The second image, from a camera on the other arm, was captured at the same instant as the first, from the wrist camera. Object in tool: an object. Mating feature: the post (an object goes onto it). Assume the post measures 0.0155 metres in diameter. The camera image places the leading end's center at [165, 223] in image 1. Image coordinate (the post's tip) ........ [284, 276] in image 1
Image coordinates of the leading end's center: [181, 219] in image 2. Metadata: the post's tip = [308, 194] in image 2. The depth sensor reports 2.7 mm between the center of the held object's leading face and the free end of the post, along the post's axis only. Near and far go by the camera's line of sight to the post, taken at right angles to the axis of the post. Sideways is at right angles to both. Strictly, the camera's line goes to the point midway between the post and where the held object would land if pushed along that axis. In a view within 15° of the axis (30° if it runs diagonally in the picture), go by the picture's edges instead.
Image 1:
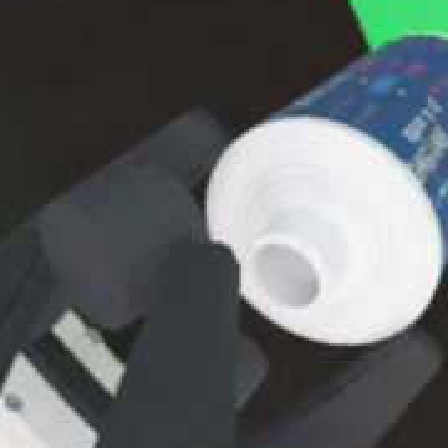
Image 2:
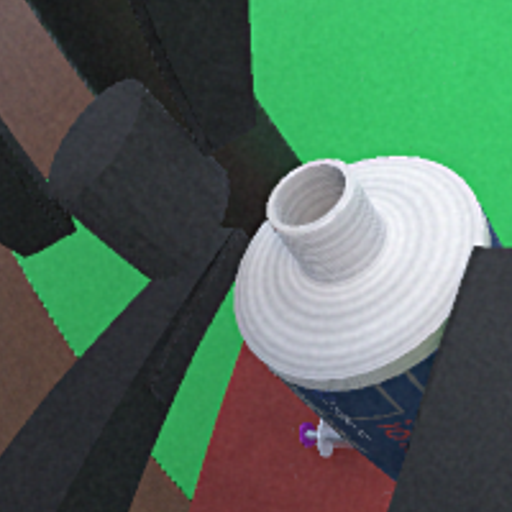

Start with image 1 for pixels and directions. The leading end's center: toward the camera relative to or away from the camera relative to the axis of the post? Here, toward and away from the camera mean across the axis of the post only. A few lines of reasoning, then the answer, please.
Image 1: leading end at [165, 223], post at [284, 276]
Image 2: leading end at [181, 219], post at [308, 194]
Let g be the gap along the axis, d the offset away from image 1's camera, and s the offset downward in image 1
s ≈ -19.7 mm
In image 1 it looks 7.3 mm out along the axis: 0.64 g + 0.77 d + 0.09 s = 7.3
In image 2 it looks 7.4 mm out along the axis: 0.82 g - 0.37 d - 0.44 s = 7.4
Solving: g = 2.7 mm, d = 9.5 mm
Final answer: away

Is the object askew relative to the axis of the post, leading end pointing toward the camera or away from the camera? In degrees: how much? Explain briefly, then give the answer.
Leading end at [165, 223]
10 mm back along its center line: [123, 245]
If it were straight, that would be at [132, 247]
The difference has a component of 6.8 px away from the camera
At about 4.03 px/mm, that's 6.8 / 4.03 = 1.7 mm
Its tail end leans asin(1.7 / 10) = 10° that way, so its leading end points toward the camera
Final answer: toward, 10 degrees
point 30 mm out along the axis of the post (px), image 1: [196, 376]
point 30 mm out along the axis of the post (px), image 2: [210, 23]
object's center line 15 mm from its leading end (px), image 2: [112, 156]
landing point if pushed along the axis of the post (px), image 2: [191, 231]
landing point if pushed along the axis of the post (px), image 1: [173, 217]

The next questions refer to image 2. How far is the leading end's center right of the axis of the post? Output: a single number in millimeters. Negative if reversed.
-19.1
